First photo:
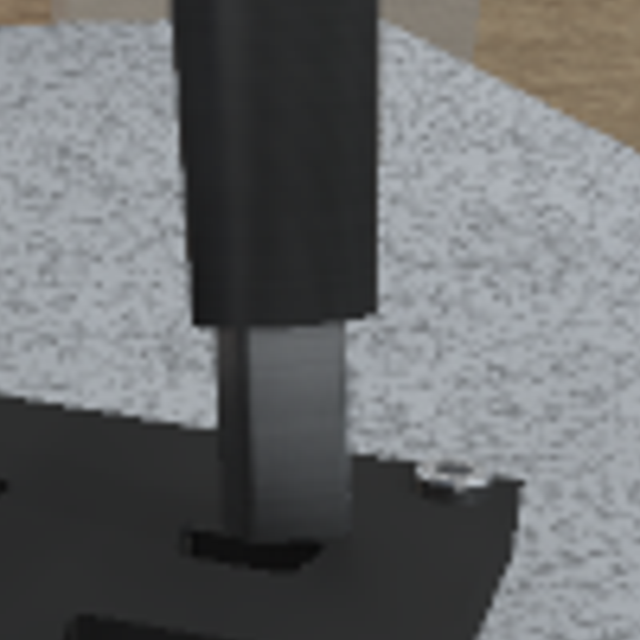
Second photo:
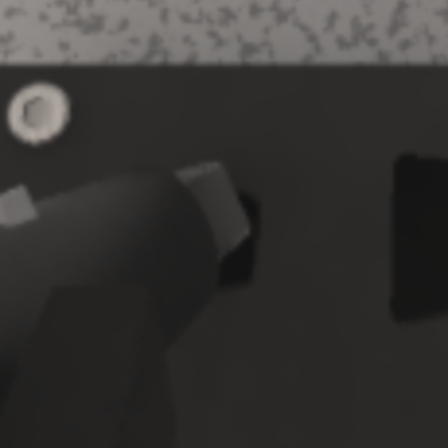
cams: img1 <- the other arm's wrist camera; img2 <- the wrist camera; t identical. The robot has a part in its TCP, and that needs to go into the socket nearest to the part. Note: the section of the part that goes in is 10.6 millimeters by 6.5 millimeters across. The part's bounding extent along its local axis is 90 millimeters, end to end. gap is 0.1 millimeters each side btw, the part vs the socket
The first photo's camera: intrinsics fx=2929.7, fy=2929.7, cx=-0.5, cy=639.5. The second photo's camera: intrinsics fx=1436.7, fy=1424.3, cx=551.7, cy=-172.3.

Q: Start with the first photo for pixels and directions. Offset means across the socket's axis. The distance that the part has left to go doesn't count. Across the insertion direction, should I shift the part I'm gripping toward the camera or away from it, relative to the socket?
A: I should shift it toward the camera.
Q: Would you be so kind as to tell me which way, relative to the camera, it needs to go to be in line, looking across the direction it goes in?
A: Toward the camera
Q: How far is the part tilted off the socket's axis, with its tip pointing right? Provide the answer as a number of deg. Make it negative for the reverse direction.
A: +7
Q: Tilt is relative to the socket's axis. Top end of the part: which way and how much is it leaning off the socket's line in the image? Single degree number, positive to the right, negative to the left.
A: -7°
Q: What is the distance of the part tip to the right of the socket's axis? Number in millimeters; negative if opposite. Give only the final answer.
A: +3.6
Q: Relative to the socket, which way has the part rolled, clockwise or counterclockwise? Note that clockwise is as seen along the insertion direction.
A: counterclockwise
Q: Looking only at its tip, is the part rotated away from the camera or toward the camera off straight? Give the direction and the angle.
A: Toward the camera, 8°
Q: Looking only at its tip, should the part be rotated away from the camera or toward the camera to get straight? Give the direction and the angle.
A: Away from the camera, 8°
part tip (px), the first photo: (291, 532)
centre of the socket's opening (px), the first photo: (245, 547)
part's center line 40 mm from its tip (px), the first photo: (276, 36)
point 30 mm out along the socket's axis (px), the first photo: (279, 193)
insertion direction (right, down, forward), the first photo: [-0.05, 0.91, 0.42]
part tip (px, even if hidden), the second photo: (210, 207)
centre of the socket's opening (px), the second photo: (223, 239)
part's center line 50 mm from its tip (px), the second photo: (48, 320)
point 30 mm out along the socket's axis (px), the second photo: (184, 250)
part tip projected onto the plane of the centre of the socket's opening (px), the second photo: (211, 207)
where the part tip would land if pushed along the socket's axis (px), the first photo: (289, 548)
